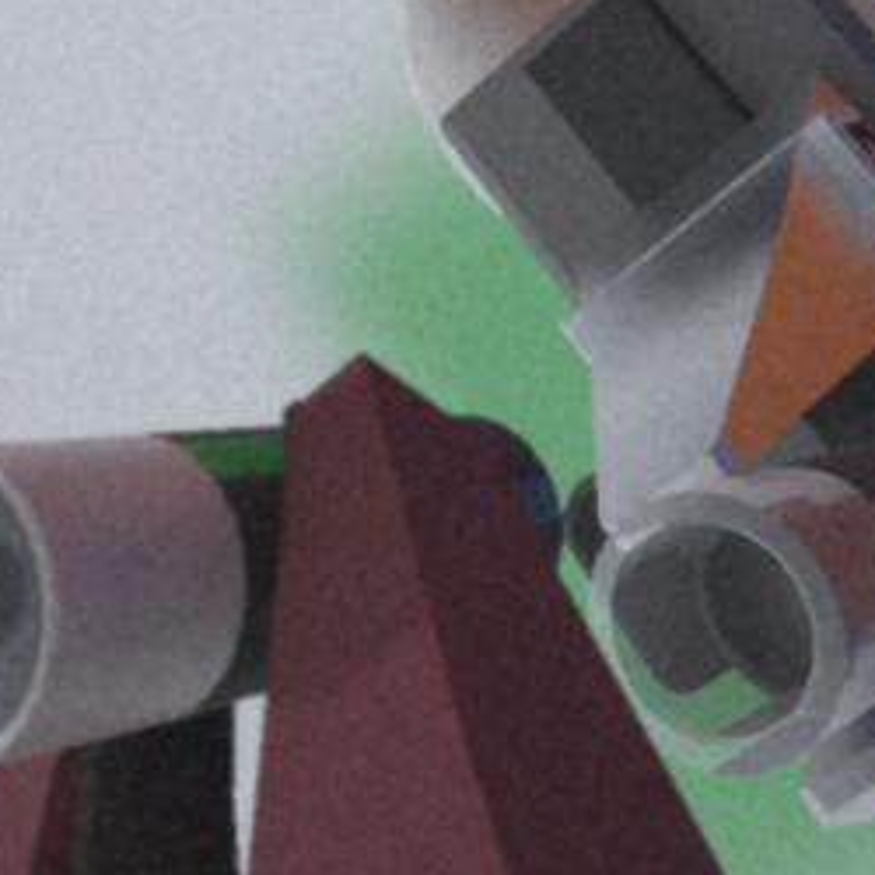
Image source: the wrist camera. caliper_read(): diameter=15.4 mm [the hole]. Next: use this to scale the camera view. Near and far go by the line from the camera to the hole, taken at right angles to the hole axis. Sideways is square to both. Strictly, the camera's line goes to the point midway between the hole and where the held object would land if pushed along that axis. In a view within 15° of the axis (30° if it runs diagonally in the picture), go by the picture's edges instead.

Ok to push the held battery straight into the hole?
No. Swing the held battery's rear end 2° down in the image, pivoting on its tip. Move the held battery 12.0 mm down in the image and 2.7 mm closer to the camera. Then push it straight in.
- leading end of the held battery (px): [471, 521]
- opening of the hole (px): [711, 630]
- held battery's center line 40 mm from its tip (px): [81, 584]
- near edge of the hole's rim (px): [801, 602]
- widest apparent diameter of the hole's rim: 222 px
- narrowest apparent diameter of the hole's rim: 183 px
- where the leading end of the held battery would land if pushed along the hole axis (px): [621, 485]
